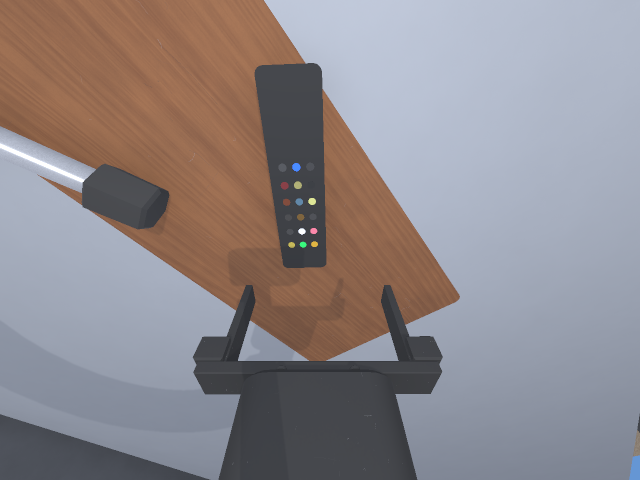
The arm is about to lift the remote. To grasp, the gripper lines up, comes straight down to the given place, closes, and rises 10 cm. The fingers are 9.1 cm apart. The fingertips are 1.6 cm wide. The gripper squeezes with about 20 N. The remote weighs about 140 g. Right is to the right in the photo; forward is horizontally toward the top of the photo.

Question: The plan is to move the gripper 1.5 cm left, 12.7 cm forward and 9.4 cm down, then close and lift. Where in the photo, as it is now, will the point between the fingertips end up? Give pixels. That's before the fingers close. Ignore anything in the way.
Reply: (298, 83)

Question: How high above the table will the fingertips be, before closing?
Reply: 0.8 cm

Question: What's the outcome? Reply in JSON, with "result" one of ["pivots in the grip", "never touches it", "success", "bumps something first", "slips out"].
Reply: {"result": "success"}

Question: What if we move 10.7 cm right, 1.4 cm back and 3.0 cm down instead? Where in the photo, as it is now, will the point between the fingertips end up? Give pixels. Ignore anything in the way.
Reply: (443, 279)

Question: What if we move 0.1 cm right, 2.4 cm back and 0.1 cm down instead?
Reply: (320, 315)

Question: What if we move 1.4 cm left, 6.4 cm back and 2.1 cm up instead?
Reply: (300, 372)

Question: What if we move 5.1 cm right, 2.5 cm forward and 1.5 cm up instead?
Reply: (402, 281)
